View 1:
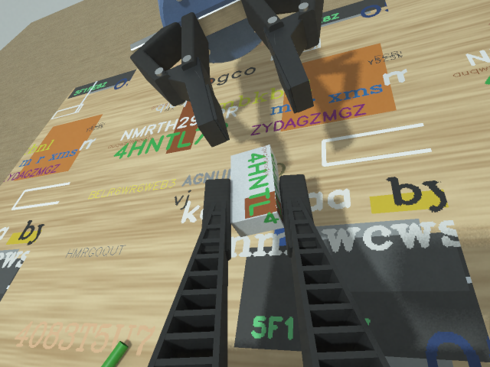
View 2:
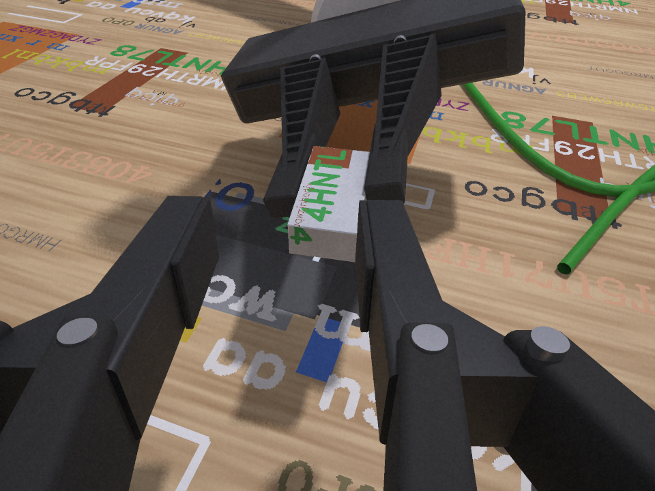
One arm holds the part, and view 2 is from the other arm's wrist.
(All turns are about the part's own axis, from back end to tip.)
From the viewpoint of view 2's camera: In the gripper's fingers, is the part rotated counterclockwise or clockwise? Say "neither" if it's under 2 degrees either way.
Clockwise
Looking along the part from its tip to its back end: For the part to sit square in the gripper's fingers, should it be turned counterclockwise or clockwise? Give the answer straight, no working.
Counterclockwise
